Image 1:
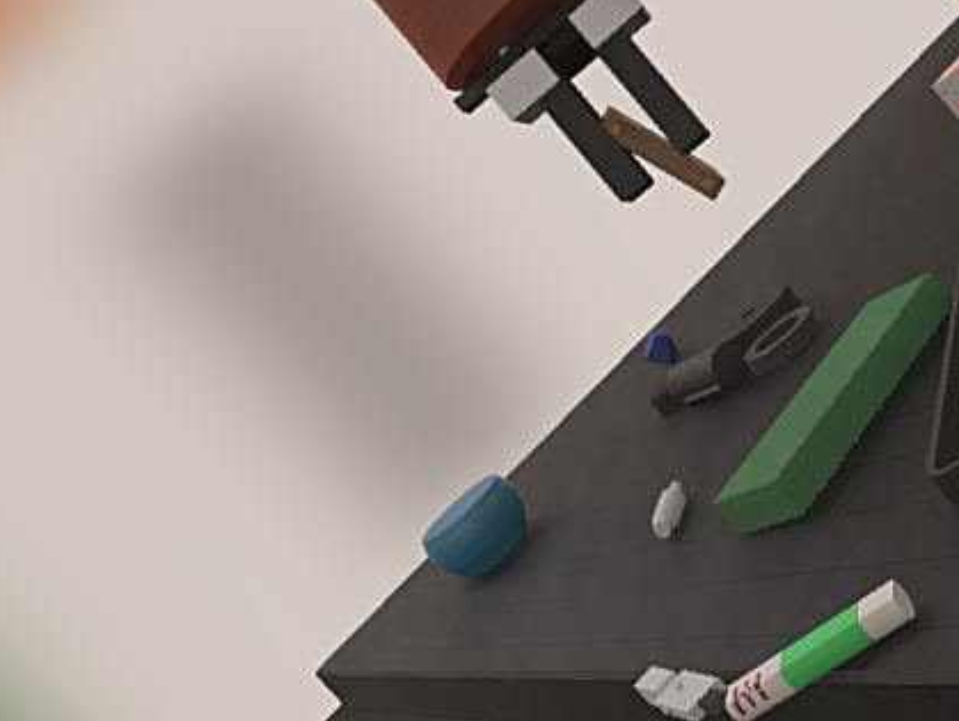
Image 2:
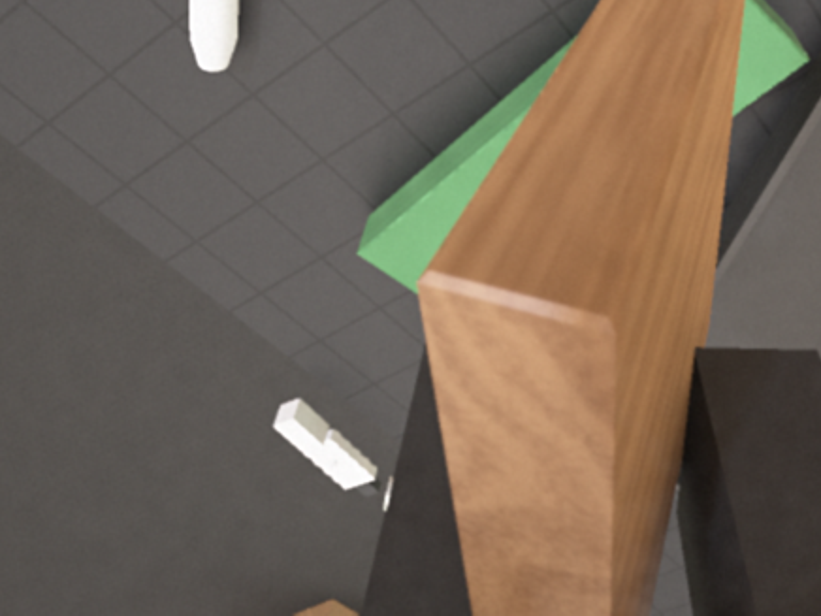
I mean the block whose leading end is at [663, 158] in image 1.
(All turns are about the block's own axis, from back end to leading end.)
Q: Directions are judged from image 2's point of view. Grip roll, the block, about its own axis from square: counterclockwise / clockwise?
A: clockwise
